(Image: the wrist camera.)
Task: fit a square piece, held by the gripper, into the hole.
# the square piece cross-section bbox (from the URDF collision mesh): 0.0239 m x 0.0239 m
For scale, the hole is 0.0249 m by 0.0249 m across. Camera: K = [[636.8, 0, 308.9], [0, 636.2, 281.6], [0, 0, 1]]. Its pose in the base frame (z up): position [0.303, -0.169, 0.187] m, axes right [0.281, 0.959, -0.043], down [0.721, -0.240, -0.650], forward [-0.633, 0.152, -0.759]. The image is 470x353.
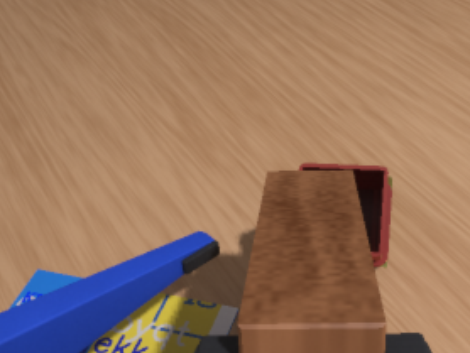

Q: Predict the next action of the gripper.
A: Swing the square piece's tail end 6° left and 26° up in the image, pivoting on its tip. Twist it 3° clockwise, as seen from its tail end. Shift the square piece 8 mm right and 1 mm up in the image. Then push it straight in.

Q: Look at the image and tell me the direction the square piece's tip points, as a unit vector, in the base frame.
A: [-0.89, 0.24, -0.39]

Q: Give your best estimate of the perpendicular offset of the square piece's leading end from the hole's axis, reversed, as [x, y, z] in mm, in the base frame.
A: [1.9, 8.0, 1.1]

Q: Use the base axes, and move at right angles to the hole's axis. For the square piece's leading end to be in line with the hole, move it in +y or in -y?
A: +y
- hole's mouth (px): (340,209)
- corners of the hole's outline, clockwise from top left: (302,166), (384,170), (379,252), (298,247)
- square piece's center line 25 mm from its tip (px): (310,243)
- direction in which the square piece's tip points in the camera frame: [0.00, -0.45, 0.90]
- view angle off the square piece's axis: 20°
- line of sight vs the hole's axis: 7°
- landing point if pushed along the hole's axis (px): (314,213)
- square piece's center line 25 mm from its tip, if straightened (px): (299,199)
